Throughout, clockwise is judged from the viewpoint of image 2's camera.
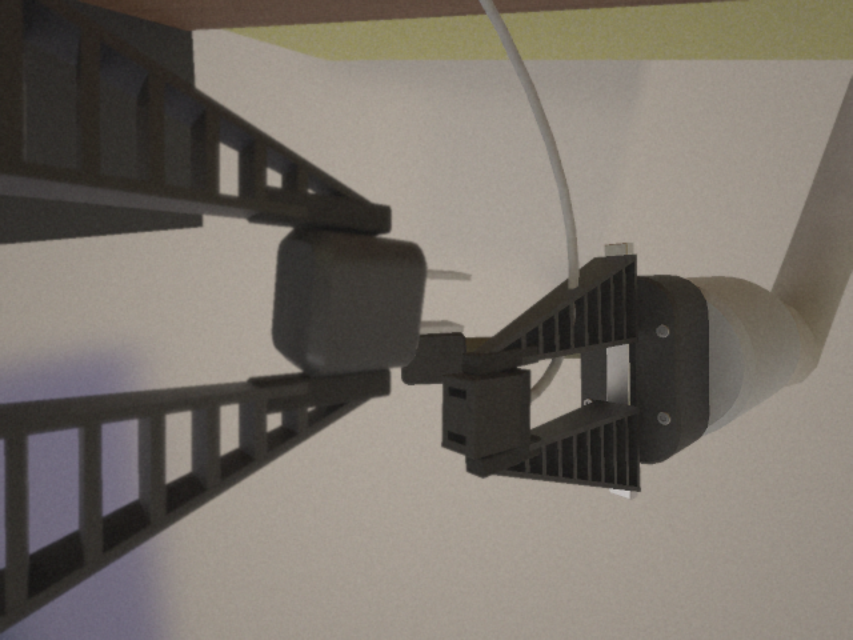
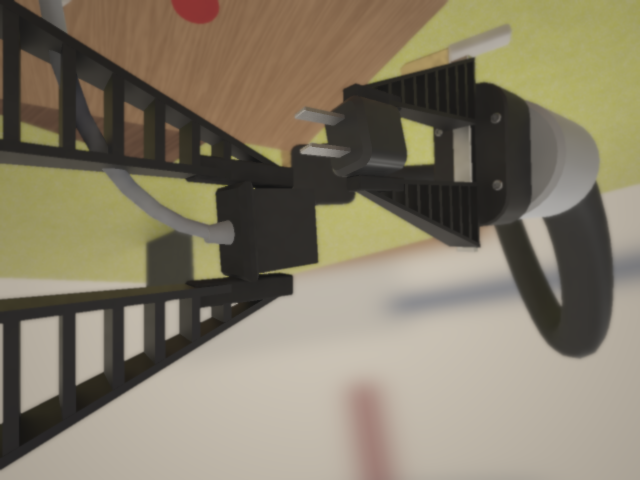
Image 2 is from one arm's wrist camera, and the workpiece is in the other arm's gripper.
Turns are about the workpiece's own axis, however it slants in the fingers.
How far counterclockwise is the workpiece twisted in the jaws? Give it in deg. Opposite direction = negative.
+11
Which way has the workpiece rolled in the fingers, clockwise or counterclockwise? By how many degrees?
11° counterclockwise
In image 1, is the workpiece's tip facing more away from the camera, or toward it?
Away
